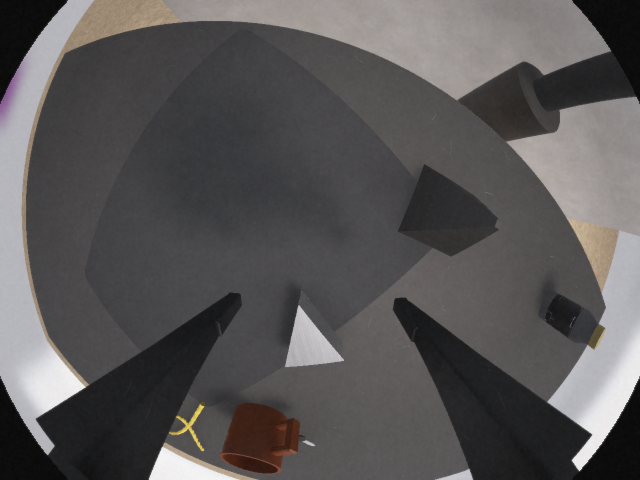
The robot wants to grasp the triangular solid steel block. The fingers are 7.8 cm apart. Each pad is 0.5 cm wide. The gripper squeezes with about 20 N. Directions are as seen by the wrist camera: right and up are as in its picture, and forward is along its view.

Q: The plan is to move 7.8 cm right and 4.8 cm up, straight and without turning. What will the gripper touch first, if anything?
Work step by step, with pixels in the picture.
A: Path of the gripper's tip: (317, 304) to (457, 211)
Height above the table: 6.4 cm to 5.5 cm
After 6.5 cm, a finger hits the plastic pyramid at (486, 233).
Answer: The plastic pyramid

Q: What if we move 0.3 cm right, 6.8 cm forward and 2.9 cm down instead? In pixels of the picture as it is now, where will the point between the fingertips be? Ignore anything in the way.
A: (321, 313)
